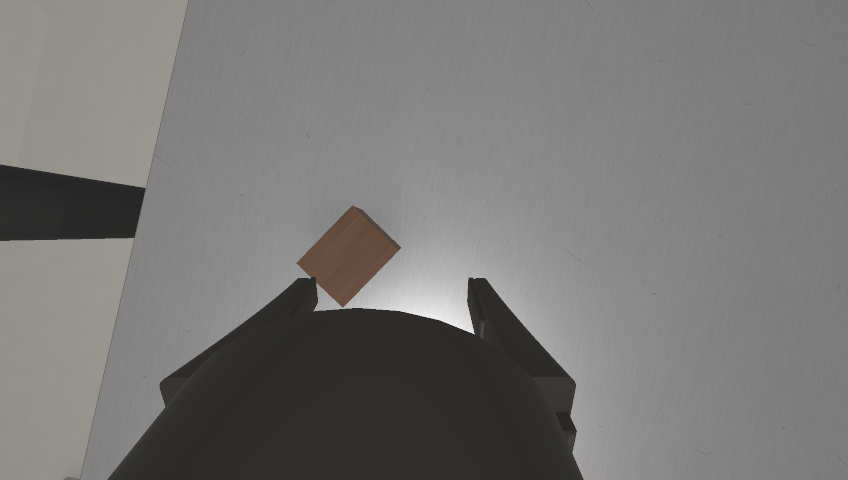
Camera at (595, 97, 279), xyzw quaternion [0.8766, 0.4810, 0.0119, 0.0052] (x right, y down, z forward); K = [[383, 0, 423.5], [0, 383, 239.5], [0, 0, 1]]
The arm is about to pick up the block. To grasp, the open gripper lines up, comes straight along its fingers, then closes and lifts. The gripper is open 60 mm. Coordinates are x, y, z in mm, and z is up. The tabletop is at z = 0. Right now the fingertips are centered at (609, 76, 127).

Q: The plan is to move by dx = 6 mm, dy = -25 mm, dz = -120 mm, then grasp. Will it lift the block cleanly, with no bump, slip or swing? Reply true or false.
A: false
